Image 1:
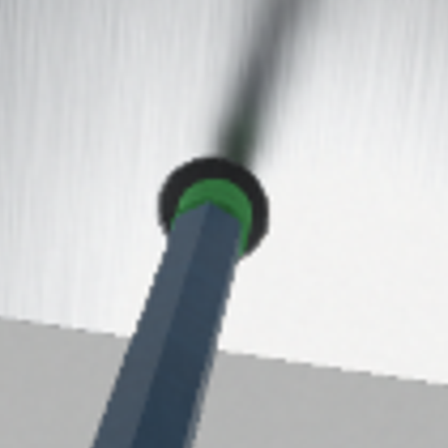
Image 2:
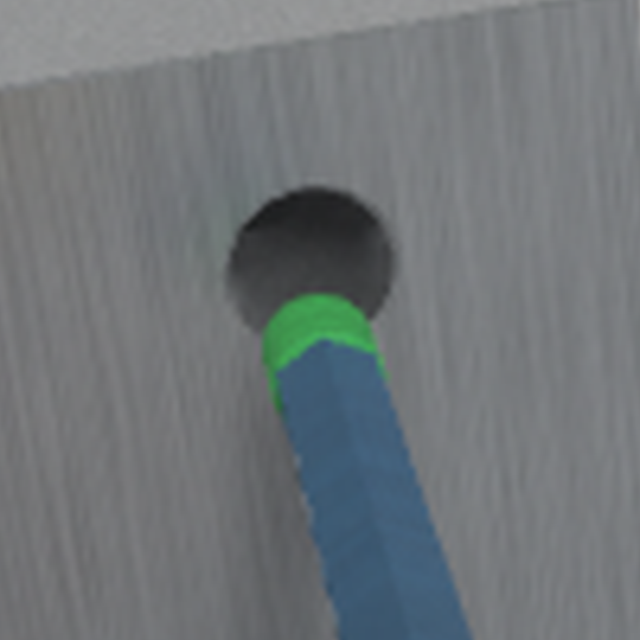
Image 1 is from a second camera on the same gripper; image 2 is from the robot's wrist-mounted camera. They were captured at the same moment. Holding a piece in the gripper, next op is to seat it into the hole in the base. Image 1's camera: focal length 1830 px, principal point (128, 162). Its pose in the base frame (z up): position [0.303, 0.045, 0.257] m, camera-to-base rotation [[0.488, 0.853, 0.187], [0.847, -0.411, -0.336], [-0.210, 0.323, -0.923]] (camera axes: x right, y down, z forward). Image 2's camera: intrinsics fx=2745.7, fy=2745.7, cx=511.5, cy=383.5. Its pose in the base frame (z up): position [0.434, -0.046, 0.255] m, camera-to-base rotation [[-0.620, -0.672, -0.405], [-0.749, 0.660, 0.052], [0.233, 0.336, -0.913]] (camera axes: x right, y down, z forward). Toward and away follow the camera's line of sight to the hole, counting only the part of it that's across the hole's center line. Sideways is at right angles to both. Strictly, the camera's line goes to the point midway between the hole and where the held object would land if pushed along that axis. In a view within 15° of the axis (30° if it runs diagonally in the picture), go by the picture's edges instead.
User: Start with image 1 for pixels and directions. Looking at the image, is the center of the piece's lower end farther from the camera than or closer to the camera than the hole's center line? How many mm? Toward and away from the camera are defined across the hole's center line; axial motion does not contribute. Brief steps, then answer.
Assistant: Image 1: leading end at (215, 211), hole at (213, 211)
Image 2: leading end at (316, 343), hole at (312, 272)
Let g be the gap along the axis, d the offset away from image 1's camera, and s the offset to the right in image 1
s ≈ 0.3 mm
In image 1 it looks -0.1 mm out along the axis: 0.39 g + 0.92 d = -0.1
In image 2 it looks 5.2 mm out along the axis: 0.34 g - 0.73 d - 0.6 s = 5.2
Solving: g = 8.2 mm, d = -3.6 mm
Final answer: Closer, 3.6 mm
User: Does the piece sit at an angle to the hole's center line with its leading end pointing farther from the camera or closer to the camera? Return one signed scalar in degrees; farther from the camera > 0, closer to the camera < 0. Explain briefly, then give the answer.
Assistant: If it were straight, the piece would be seen about 23° from end-on
It's seen about 19° from end-on
Its rear end leans 23 - 19 = 4° closer to the camera, so its leading end points farther from the camera
Final answer: +4
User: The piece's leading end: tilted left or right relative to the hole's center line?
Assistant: Left
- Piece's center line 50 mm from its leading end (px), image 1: (166, 373)
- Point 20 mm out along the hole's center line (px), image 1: (184, 270)
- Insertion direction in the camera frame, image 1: [0.21, -0.32, 0.92]
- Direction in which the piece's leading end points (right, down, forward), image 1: [0.14, -0.29, 0.95]
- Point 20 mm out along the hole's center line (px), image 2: (355, 350)
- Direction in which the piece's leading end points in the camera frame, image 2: [-0.17, -0.38, 0.91]
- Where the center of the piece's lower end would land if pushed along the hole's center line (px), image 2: (300, 312)
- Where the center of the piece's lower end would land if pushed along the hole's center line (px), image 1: (226, 189)
